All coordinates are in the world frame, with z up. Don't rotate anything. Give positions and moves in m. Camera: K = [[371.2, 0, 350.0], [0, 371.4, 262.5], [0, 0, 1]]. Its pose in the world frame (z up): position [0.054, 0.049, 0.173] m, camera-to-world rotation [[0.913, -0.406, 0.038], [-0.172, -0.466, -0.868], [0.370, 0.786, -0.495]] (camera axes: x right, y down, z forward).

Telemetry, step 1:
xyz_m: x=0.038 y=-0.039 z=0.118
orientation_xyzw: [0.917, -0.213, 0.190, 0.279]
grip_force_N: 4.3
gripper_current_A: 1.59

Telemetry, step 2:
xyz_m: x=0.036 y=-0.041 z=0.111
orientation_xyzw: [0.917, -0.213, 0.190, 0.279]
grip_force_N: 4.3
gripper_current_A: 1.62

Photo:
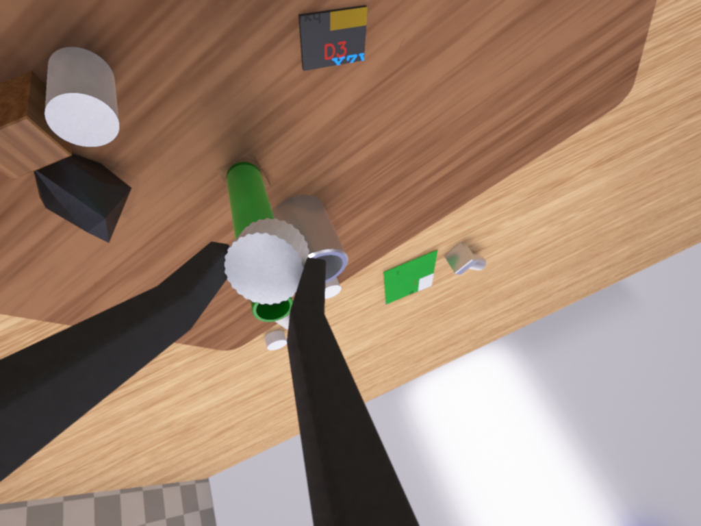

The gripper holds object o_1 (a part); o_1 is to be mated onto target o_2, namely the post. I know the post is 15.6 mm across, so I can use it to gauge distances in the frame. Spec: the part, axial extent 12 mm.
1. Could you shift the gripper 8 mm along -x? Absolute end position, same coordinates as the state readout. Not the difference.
x=0.028 y=-0.041 z=0.111
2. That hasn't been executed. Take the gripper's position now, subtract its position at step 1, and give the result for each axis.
x=-0.002 y=-0.002 z=-0.007
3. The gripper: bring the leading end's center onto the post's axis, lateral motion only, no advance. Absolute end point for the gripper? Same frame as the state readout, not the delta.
x=0.024 y=-0.070 z=0.119
